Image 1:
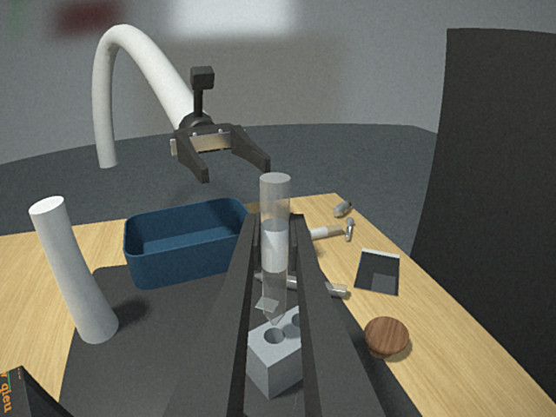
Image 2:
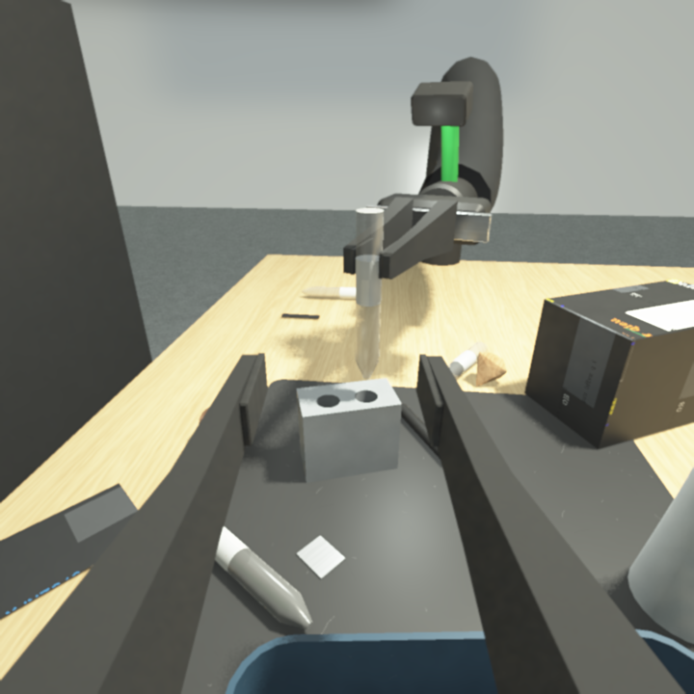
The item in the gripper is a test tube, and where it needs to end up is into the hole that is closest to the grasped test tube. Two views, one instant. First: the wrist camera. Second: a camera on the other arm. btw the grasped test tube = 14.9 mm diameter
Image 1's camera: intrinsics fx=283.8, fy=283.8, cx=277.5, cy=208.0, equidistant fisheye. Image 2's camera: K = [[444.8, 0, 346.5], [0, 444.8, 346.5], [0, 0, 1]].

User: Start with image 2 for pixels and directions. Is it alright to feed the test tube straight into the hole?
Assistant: Yes. It's lined up and straight, so slide it straight in.
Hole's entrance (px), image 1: x=274, y=335
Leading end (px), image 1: x=274, y=323
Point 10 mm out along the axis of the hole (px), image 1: x=274, y=327
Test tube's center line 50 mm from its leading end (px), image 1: x=274, y=267
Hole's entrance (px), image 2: x=366, y=396
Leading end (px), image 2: x=366, y=378
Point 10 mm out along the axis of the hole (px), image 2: x=366, y=383
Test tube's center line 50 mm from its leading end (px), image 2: x=368, y=305
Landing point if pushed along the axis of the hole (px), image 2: x=366, y=396
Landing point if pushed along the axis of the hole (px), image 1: x=274, y=335
